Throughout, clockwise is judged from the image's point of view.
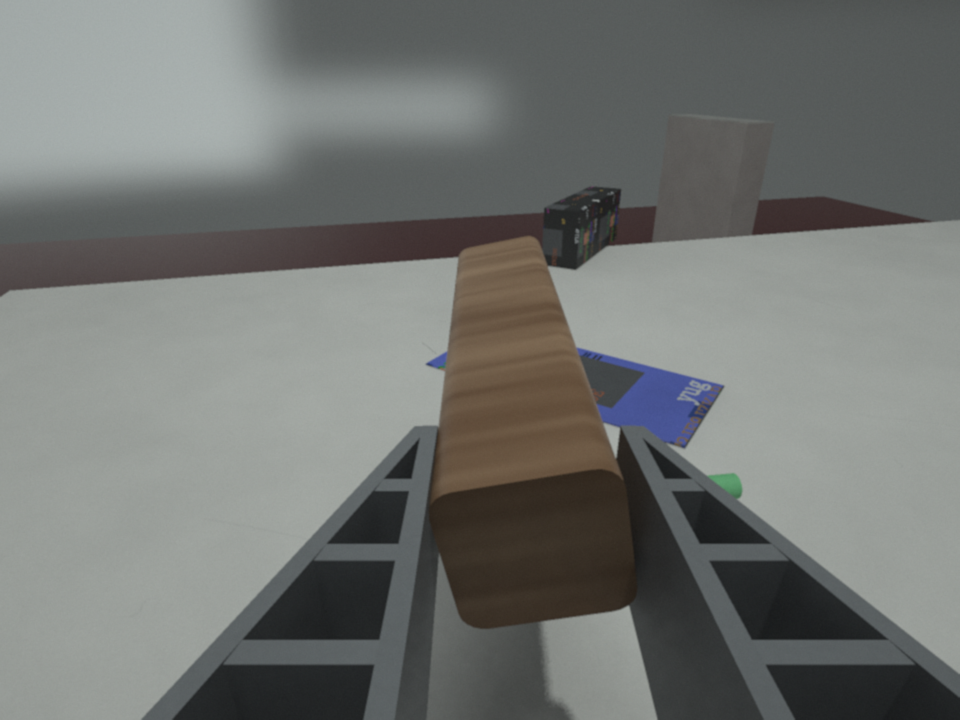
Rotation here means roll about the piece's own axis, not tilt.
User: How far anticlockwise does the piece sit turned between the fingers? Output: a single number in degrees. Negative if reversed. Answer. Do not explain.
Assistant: 11
